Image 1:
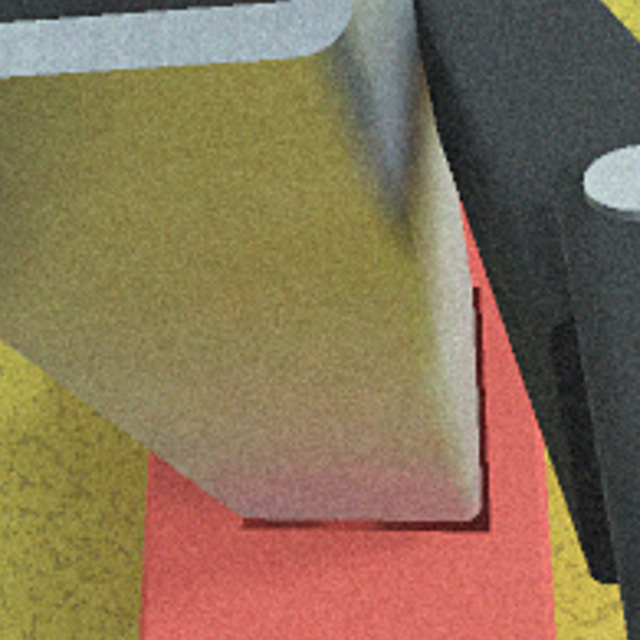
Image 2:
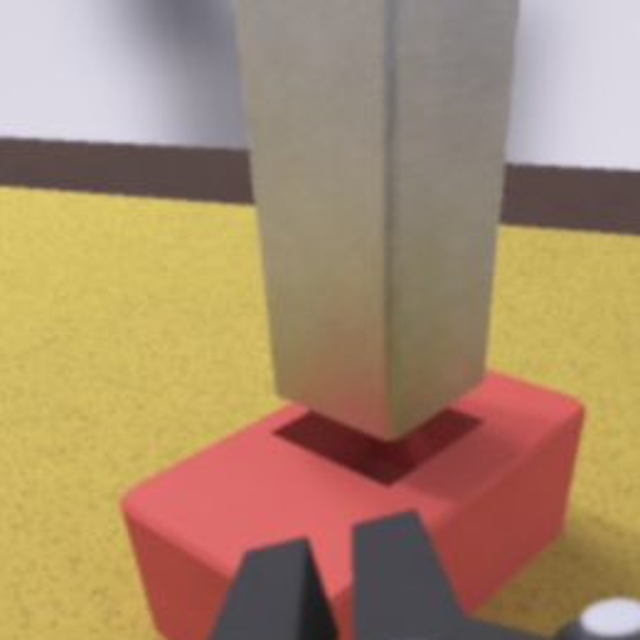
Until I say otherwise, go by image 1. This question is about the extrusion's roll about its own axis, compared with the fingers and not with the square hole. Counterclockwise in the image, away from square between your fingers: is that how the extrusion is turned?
No
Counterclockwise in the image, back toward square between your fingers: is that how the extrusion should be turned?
Yes
